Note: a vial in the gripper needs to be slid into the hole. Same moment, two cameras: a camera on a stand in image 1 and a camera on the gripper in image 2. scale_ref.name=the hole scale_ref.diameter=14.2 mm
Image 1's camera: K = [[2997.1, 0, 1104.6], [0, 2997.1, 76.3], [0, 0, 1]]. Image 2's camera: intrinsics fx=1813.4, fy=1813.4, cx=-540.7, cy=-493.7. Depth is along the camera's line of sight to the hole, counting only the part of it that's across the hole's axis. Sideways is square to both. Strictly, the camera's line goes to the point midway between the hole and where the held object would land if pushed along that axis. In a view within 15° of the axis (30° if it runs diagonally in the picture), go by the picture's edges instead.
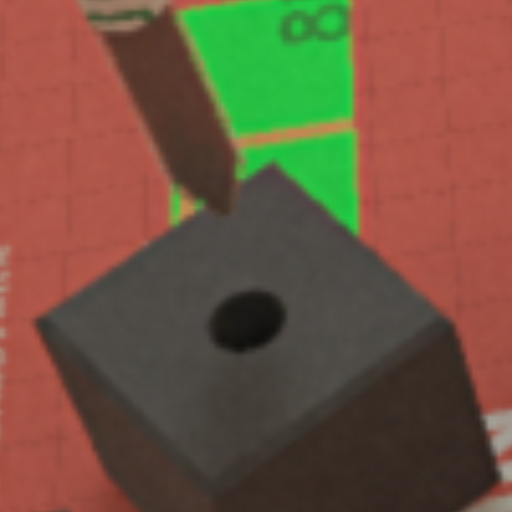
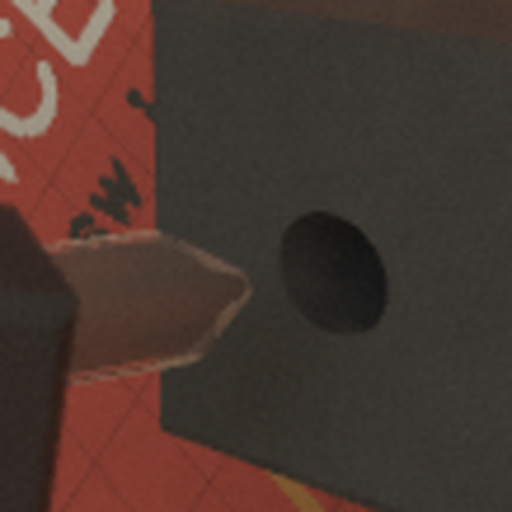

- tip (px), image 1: [225, 211]
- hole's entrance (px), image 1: [247, 320]
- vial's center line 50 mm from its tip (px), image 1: [137, 24]
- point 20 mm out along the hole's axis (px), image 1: [220, 251]
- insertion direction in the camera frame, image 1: [0.03, 0.67, 0.74]
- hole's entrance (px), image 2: [332, 273]
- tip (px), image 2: [238, 284]
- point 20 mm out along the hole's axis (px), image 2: [231, 294]
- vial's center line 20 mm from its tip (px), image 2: [116, 304]
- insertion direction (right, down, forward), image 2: [0.84, 0.10, 0.53]
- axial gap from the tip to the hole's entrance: 25 mm
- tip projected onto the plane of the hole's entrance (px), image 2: [365, 259]
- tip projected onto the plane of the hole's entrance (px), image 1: [259, 298]
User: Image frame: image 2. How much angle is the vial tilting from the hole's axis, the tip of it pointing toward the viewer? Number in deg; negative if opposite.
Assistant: +2
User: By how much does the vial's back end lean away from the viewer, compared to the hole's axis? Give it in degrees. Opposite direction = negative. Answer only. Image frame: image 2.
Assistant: +2
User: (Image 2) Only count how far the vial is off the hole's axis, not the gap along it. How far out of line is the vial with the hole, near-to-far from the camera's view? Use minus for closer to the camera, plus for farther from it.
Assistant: -5 mm
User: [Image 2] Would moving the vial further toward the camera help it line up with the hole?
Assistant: No
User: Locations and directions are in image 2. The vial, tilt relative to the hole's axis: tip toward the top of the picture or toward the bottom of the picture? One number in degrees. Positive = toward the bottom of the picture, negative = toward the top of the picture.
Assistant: +1
